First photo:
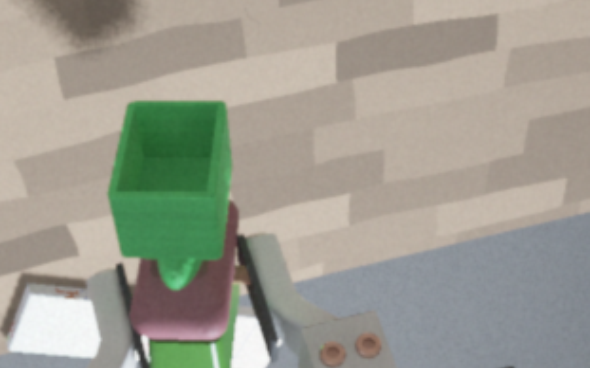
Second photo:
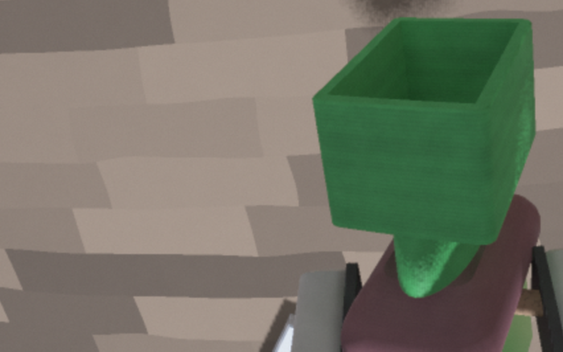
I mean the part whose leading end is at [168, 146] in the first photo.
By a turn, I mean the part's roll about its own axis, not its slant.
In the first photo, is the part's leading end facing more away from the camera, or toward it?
toward

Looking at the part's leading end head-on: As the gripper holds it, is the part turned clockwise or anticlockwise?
clockwise
